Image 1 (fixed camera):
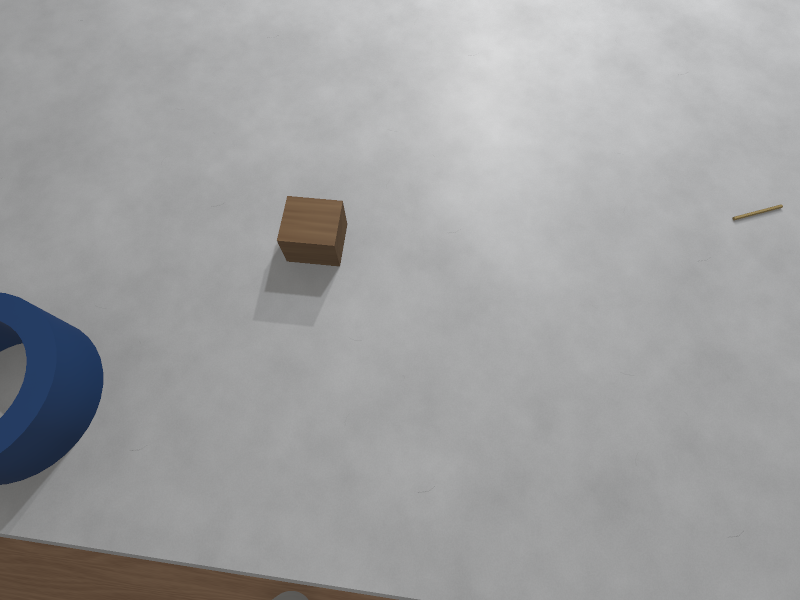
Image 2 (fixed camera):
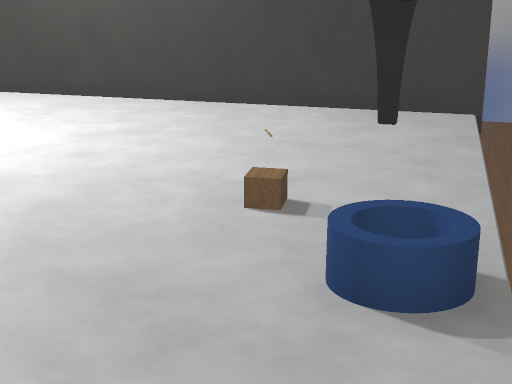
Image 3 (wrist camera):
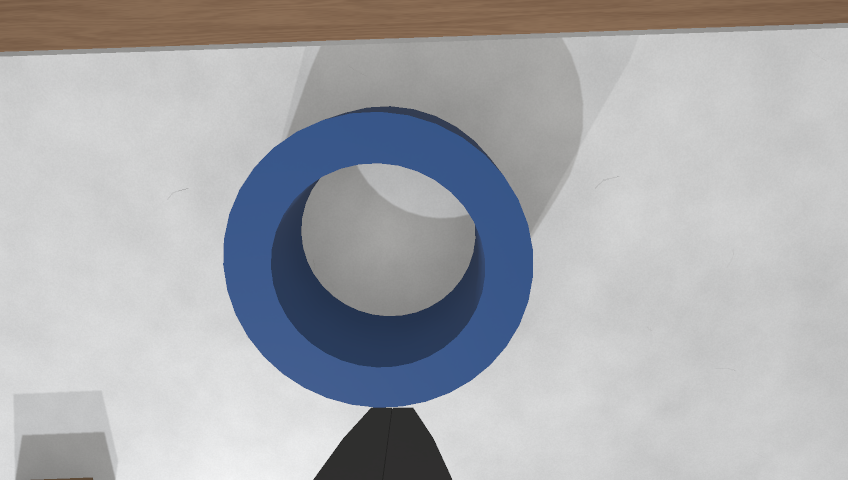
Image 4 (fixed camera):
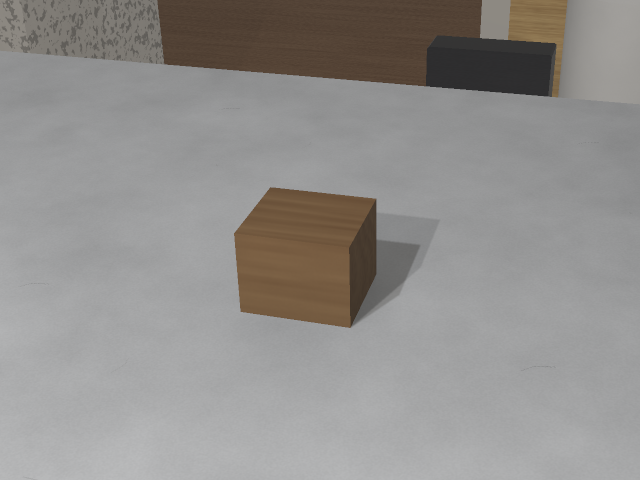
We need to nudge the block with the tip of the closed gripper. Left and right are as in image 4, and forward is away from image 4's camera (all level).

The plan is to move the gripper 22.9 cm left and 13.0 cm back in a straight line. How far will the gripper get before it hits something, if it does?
All the way
